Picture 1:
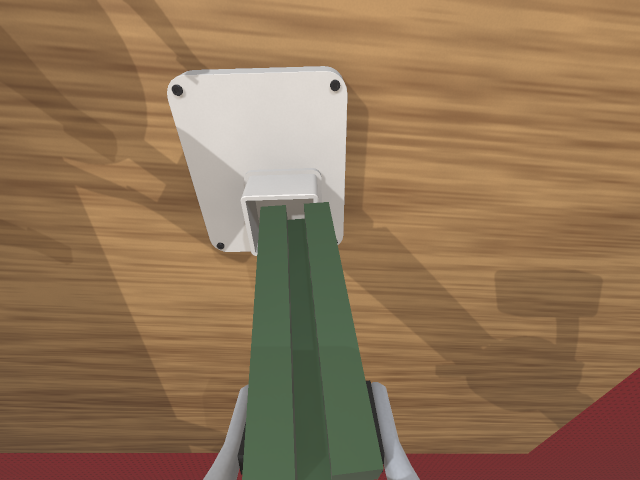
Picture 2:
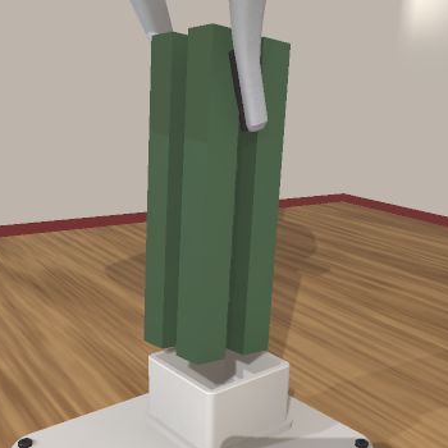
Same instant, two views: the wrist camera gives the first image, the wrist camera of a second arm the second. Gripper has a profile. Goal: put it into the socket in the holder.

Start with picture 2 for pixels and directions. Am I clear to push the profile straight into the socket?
No. Tilt the profile's rear end 7° to the near side, pivoting on its tip. Move the profile 4.6 mm right and 5.3 mm to the near side. Then guide it straight in.

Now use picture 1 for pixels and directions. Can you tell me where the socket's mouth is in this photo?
(282, 227)

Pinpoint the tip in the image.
(297, 230)

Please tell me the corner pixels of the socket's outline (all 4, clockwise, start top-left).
(245, 200), (313, 198), (315, 251), (255, 253)

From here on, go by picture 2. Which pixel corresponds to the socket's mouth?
(218, 359)

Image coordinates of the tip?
(205, 345)

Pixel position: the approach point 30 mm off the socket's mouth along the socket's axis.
(220, 273)

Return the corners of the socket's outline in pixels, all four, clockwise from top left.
(154, 355), (225, 334), (283, 363), (211, 390)

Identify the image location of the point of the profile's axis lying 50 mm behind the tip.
(212, 196)

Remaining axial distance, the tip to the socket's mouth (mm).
2.8 mm

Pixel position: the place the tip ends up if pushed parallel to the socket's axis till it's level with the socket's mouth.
(205, 352)

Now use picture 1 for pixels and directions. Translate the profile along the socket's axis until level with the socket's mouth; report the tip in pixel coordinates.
(297, 226)

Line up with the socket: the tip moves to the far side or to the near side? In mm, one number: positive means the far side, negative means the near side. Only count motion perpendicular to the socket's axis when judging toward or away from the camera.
1.3

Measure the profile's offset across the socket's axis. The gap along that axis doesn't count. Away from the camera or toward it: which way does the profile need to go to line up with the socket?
away
